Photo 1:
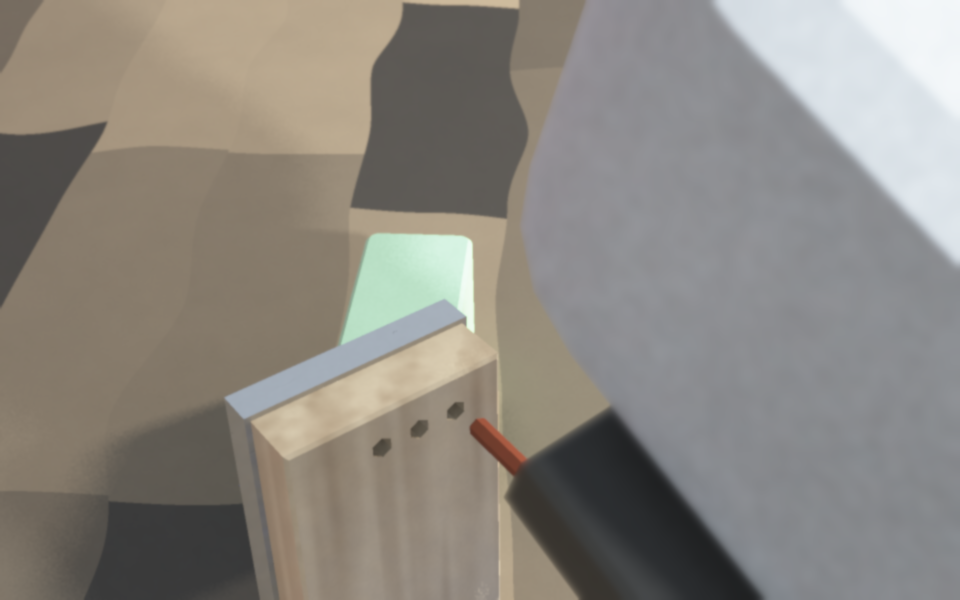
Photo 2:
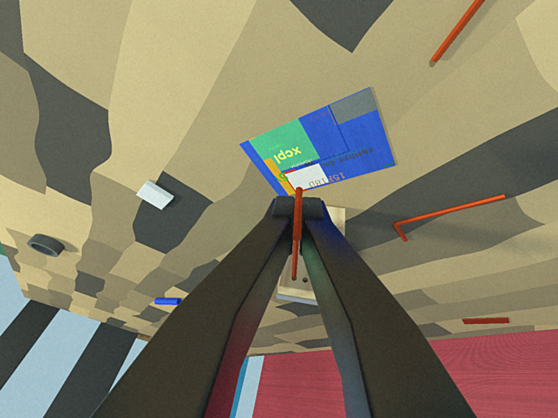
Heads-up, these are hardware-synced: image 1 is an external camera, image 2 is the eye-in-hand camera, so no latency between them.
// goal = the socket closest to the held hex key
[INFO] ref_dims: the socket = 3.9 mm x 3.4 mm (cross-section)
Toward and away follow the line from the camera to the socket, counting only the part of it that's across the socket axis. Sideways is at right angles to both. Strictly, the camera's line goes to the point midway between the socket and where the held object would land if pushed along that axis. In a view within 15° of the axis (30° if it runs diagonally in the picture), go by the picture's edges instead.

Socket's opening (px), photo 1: (455, 410)
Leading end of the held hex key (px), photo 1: (476, 425)
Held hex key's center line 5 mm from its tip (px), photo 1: (495, 443)
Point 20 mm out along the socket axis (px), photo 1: (533, 480)
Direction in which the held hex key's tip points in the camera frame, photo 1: [-0.60, -0.52, 0.61]
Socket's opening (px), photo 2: (294, 278)
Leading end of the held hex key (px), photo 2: (294, 275)
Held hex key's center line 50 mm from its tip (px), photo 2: (297, 221)
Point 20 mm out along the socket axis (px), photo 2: (294, 262)
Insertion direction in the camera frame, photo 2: [0.01, 0.65, 0.76]
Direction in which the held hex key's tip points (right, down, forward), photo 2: [0.00, 0.70, 0.72]
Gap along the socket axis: 5.7 mm
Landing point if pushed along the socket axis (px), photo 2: (293, 279)
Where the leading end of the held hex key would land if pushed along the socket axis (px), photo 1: (455, 406)
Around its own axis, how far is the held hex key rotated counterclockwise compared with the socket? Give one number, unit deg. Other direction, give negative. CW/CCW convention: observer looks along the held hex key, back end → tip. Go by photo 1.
6
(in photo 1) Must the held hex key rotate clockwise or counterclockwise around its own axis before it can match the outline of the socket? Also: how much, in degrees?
Clockwise, 6 degrees
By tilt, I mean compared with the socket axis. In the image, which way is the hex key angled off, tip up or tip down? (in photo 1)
Tip up
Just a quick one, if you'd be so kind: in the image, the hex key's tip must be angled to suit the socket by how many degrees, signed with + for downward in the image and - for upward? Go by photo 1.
+2°
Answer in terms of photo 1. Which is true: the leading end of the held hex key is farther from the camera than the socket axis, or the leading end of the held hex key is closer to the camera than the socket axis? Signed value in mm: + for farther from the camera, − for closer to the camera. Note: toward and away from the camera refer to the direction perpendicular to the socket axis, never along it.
-0.9
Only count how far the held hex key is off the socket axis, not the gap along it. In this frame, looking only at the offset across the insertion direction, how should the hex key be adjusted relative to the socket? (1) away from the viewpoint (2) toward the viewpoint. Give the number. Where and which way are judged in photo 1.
1
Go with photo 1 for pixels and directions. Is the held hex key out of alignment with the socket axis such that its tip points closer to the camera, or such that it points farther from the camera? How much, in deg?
Closer, 3 degrees
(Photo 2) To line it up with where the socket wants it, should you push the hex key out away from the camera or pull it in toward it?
Push out
